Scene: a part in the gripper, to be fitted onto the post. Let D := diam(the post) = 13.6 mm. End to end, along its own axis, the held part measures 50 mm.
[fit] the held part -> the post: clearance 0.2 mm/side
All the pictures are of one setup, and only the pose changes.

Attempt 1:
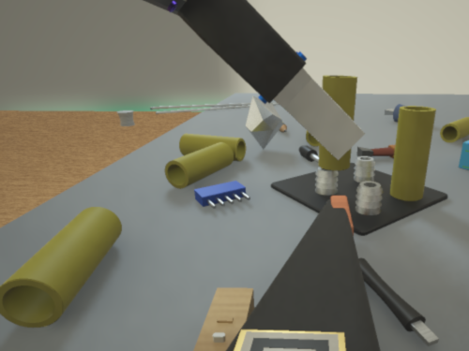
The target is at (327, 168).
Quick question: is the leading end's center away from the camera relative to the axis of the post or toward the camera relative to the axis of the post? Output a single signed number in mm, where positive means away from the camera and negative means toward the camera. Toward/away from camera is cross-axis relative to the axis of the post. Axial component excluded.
1
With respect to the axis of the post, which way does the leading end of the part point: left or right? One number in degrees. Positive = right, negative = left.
-1.3
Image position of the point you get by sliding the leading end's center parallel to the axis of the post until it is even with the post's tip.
(333, 168)
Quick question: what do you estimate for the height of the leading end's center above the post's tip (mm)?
2 mm

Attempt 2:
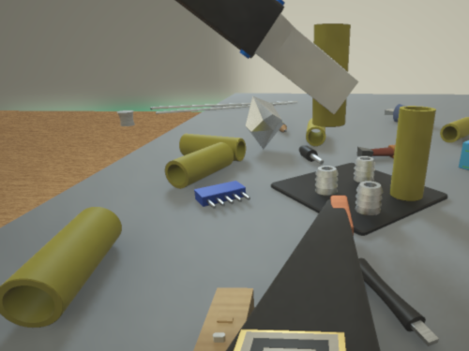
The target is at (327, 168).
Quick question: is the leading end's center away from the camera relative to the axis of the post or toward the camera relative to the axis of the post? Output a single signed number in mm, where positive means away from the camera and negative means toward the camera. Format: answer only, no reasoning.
0
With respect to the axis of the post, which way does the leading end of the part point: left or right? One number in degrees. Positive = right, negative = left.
0.0
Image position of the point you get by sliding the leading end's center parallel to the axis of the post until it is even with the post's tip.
(327, 168)
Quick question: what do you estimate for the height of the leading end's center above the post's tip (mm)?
26 mm

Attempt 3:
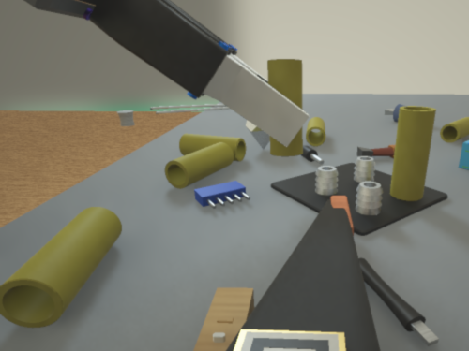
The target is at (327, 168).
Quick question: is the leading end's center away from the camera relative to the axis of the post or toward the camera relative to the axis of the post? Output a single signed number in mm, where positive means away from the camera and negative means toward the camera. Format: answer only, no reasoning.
-3
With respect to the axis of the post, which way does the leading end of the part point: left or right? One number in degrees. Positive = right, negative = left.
0.9
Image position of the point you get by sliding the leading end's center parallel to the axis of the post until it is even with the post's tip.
(286, 169)
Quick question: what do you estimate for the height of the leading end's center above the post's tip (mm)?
9 mm

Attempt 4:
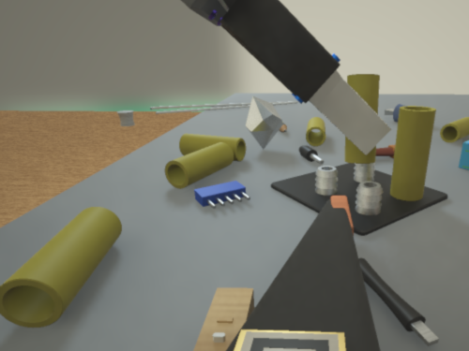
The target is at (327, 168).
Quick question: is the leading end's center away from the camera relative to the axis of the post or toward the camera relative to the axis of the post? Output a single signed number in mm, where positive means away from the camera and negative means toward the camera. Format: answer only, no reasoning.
11
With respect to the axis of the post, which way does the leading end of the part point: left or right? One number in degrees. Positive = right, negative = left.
1.3
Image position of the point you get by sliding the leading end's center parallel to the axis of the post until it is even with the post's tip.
(359, 164)
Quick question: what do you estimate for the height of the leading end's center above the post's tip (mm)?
2 mm

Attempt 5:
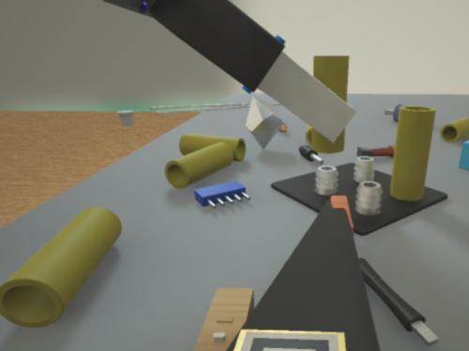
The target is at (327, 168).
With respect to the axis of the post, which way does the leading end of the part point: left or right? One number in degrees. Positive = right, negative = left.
-0.1
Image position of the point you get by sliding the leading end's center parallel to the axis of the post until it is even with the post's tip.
(327, 168)
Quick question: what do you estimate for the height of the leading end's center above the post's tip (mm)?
12 mm

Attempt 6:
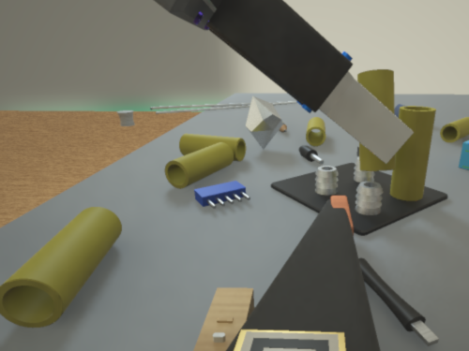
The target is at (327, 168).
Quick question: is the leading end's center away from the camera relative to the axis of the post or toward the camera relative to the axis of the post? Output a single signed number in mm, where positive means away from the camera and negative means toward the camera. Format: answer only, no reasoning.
-13
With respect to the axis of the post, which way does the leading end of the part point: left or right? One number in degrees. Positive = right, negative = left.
5.1
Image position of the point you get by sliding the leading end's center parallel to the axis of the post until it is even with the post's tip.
(376, 178)
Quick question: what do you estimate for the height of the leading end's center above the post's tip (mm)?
5 mm

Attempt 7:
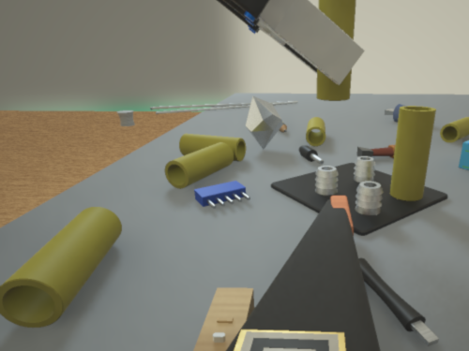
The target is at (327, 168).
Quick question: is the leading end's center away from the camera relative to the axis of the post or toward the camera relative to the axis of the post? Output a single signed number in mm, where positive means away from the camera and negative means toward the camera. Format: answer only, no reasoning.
4
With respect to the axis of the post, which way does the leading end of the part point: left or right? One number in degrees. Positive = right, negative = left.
-0.2
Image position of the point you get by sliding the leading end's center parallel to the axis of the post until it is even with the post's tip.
(330, 166)
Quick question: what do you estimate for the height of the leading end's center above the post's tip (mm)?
40 mm

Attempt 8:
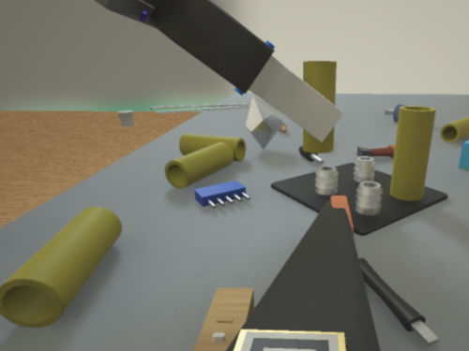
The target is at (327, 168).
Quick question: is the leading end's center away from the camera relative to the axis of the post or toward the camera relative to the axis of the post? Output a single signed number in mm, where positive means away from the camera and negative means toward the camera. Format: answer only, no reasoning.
9
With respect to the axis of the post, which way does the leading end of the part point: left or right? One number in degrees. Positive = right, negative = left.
0.3
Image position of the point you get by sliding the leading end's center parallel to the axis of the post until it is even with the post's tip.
(317, 163)
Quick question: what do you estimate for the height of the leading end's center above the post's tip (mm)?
9 mm
